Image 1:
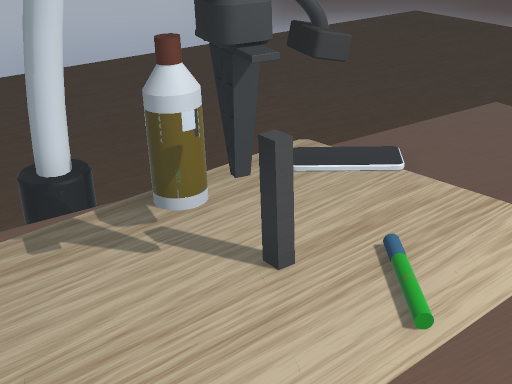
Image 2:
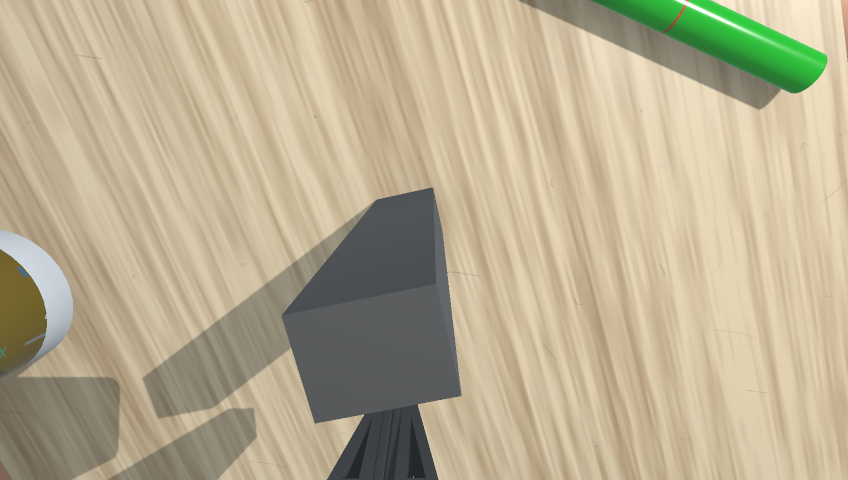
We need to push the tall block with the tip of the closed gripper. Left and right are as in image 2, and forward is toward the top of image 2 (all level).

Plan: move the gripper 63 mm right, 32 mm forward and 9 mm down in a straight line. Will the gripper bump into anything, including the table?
No.
